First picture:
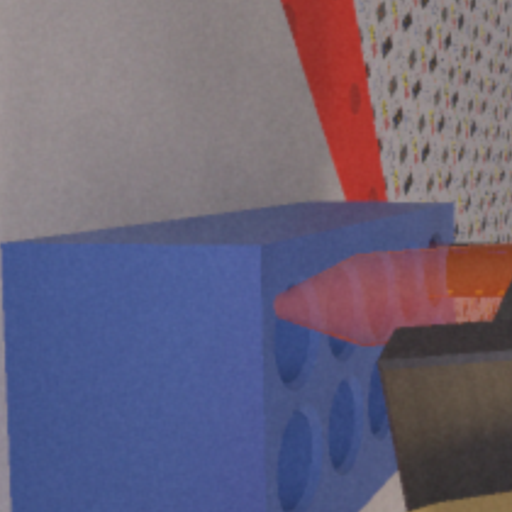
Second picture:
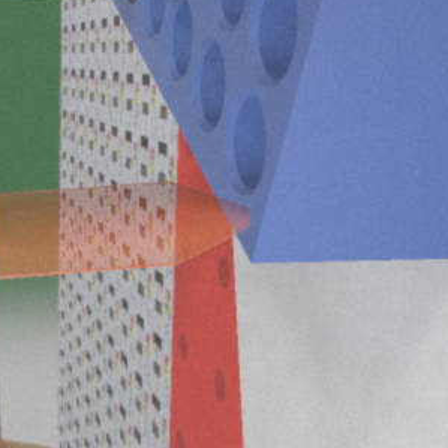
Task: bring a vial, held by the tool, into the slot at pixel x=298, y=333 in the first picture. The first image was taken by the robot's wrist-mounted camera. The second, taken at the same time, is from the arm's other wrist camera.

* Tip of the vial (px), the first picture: (279, 306)
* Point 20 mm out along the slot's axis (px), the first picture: (387, 334)
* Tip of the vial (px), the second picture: (247, 217)
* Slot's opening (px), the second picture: (243, 142)
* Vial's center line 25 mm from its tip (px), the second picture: (137, 225)
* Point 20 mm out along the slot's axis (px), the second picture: (160, 143)
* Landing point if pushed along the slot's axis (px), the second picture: (260, 216)
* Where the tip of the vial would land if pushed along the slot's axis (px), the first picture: (264, 306)
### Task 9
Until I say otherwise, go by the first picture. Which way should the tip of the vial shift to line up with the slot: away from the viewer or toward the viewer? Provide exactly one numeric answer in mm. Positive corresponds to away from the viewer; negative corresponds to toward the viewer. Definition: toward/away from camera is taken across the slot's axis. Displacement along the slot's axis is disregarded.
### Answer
18.6
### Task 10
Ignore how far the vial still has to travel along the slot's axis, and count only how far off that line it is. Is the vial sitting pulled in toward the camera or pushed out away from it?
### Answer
Pulled in toward the camera, 18.6 mm.
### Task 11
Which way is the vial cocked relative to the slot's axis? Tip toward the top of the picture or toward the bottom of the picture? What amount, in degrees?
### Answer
5 deg down
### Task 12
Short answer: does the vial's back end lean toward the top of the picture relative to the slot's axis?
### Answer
Yes
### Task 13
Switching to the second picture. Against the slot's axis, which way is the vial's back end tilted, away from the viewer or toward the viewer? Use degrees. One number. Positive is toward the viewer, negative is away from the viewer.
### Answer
-4
